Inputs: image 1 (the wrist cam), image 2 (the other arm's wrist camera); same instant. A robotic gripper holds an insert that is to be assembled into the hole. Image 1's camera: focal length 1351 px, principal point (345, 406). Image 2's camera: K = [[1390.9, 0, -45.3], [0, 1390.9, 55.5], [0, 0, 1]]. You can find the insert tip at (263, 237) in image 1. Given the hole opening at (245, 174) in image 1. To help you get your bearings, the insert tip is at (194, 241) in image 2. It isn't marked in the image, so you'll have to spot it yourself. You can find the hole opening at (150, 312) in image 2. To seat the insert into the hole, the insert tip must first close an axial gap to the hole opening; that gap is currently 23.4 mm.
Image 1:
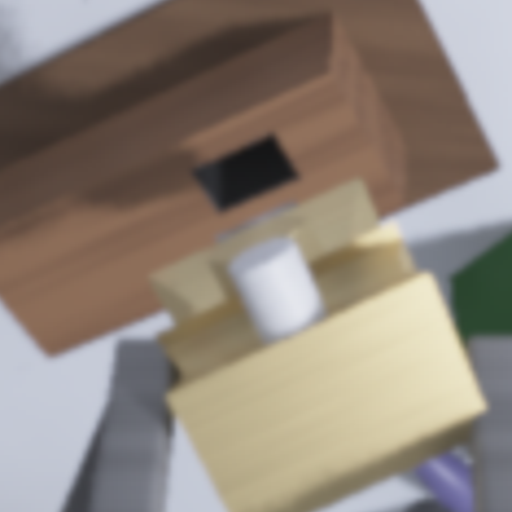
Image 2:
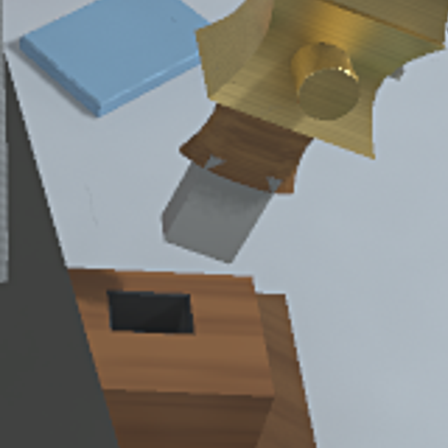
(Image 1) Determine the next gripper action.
Tilt the insert's tail end 7 degrees left and 20 degrees to the far side, pivoting on its leading end. Turn it 5 degrees counterclockwise, as seen from its tail end. Move the insert 4.4 mm left and 2.7 mm to the far side. Then push it straight in.
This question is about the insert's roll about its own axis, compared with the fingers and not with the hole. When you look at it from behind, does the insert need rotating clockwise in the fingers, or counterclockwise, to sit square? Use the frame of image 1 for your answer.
clockwise
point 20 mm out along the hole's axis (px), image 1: (237, 236)
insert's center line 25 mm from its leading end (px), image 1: (281, 282)
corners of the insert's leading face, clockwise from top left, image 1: (217, 236), (292, 200), (309, 239), (235, 274)
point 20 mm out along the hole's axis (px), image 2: (165, 250)
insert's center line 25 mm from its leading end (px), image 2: (252, 142)
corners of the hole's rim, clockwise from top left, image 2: (109, 291), (187, 295), (192, 333), (112, 329)
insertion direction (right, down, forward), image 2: [-0.06, 0.74, 0.67]
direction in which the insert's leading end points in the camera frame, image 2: [-0.35, 0.81, 0.47]
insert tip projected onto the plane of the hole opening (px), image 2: (175, 314)
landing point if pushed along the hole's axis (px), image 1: (271, 164)
